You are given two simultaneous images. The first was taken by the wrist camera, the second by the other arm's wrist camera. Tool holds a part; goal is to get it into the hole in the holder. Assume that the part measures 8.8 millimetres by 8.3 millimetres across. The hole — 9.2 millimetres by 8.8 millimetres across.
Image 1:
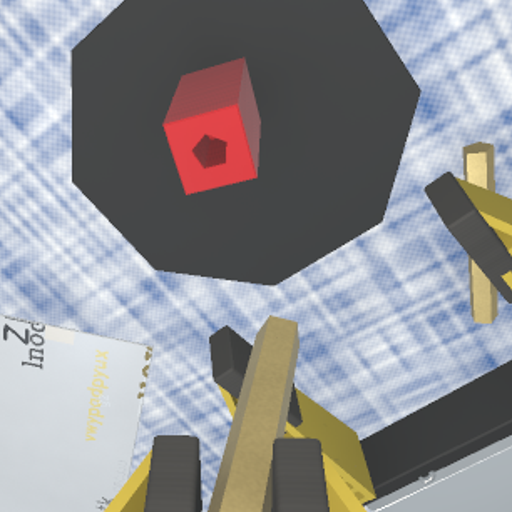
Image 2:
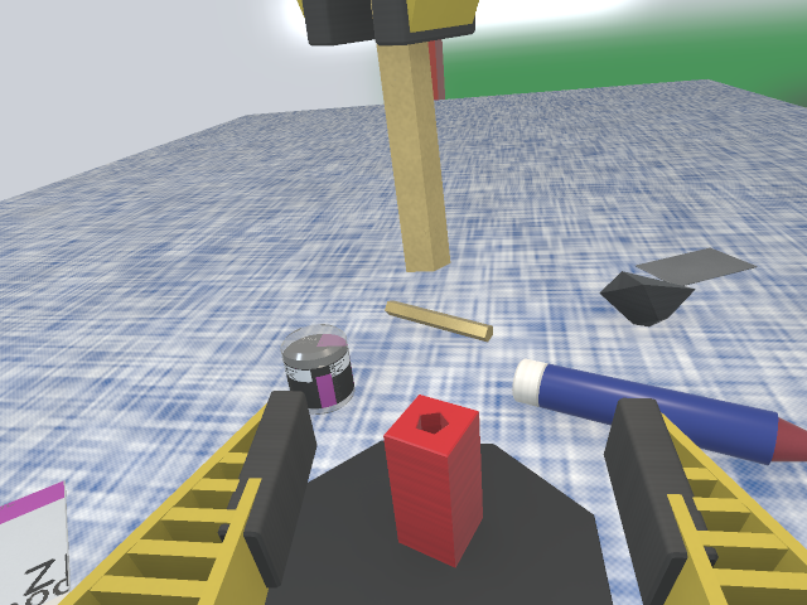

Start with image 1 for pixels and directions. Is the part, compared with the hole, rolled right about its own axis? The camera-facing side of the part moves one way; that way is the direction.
no

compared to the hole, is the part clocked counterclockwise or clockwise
counterclockwise

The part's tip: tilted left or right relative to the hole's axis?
right

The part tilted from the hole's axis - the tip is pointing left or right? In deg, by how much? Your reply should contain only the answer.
right, 7°

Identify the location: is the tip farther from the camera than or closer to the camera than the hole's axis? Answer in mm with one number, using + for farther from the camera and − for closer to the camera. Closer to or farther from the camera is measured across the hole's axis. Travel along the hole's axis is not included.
13.7

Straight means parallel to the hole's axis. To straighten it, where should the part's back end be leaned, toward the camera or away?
It should be leaned away from the camera.

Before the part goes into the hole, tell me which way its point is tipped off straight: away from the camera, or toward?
Away

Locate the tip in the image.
[279, 333]

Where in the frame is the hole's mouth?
[210, 152]

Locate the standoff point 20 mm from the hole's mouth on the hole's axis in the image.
[203, 184]

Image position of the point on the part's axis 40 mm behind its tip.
[247, 475]

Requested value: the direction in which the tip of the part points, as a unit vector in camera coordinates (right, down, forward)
[0.25, -0.51, 0.82]

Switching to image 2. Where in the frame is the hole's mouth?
[432, 422]

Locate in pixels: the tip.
[426, 265]

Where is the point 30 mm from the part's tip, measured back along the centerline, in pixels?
[406, 98]

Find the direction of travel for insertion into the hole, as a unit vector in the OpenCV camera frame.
[0.09, 0.89, 0.45]

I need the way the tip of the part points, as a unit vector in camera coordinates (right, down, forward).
[0.13, 0.94, 0.33]

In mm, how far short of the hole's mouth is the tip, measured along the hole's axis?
57.1 mm

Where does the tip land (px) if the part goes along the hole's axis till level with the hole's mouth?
[443, 485]

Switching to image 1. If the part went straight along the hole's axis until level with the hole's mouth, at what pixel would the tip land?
[279, 206]

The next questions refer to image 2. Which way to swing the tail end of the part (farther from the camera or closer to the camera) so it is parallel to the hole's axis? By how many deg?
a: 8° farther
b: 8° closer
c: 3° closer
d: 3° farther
b

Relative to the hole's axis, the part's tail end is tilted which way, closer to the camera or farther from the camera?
farther
